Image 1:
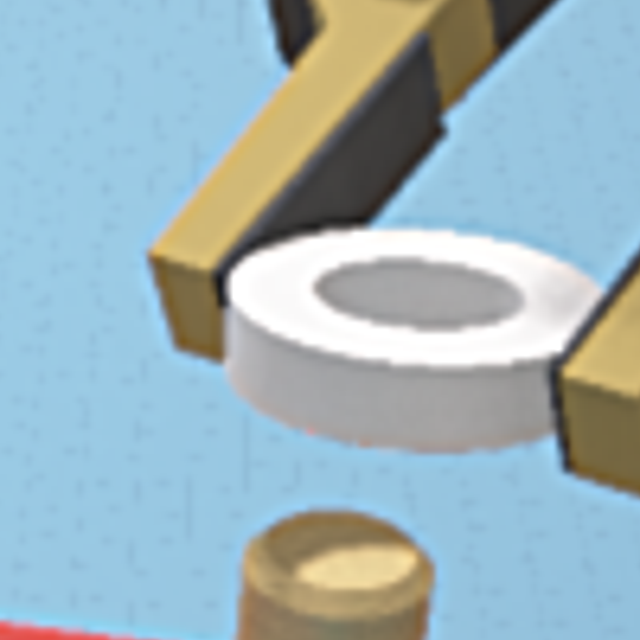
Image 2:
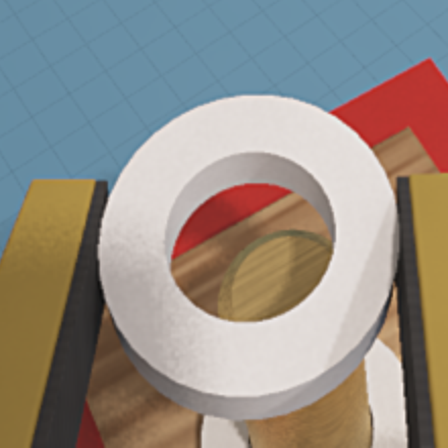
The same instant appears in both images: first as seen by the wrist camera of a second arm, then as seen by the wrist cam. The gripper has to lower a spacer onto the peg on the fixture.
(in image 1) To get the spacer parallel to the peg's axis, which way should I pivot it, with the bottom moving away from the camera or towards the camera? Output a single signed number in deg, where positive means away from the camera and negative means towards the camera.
5.9
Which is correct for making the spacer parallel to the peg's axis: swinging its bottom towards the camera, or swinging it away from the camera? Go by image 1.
away
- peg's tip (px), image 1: [340, 547]
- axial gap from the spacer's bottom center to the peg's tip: 17.6 mm
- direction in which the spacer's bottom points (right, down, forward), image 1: [-0.01, 0.87, 0.49]
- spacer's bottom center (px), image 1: [409, 380]
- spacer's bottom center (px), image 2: [252, 262]
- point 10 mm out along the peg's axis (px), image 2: [281, 254]
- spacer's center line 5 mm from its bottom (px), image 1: [414, 329]
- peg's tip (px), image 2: [287, 290]
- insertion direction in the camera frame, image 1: [-0.01, 0.81, 0.58]
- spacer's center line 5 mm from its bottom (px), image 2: [251, 245]
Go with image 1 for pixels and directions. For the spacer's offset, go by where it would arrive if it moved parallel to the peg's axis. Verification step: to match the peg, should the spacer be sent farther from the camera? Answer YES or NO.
NO
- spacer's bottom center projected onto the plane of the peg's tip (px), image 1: [389, 539]
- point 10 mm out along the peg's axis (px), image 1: [350, 458]
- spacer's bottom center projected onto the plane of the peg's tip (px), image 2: [265, 326]
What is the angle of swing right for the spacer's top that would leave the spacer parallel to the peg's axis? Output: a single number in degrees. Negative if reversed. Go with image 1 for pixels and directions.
1.3
